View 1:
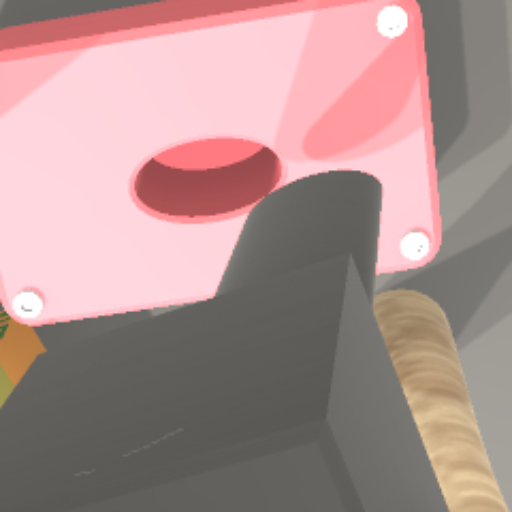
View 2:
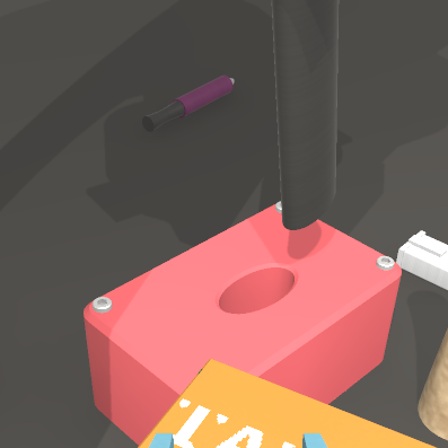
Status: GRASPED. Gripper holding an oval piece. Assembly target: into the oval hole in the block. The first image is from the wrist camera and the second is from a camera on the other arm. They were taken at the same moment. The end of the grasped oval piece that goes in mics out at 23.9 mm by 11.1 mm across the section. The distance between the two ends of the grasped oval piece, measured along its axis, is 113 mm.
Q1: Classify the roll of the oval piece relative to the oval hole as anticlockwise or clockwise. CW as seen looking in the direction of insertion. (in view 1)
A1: anticlockwise
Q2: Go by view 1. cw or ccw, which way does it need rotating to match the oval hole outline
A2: cw
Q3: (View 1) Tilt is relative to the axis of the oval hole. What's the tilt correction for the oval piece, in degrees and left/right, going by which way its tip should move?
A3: 9° left
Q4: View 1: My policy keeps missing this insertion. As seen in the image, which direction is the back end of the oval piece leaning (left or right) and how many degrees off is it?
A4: Left, 9 degrees
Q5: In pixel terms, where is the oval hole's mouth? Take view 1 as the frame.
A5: (208, 179)
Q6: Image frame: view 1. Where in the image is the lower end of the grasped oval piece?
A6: (312, 208)
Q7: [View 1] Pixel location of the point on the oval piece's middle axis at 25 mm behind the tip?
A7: (298, 262)
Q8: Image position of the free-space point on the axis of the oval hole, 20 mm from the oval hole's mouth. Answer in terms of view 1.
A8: (207, 211)
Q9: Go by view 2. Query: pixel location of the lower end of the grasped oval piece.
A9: (309, 204)
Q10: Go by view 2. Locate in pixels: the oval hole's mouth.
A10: (257, 287)
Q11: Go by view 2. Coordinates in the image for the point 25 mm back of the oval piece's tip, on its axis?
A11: (308, 127)
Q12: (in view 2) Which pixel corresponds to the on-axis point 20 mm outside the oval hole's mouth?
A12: (261, 228)
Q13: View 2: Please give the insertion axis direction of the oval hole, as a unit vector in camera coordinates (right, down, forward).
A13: [-0.04, 0.77, 0.64]
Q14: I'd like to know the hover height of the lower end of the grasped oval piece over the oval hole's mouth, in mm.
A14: 21.3
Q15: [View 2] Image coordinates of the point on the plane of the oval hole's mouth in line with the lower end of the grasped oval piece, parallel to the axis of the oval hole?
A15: (302, 265)
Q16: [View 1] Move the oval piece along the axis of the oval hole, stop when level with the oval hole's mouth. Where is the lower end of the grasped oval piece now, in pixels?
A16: (303, 174)
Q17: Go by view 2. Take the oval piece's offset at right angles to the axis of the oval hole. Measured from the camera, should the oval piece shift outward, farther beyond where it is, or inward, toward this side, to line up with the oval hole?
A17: Inward
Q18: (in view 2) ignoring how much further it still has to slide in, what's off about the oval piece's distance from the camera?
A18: it's too far
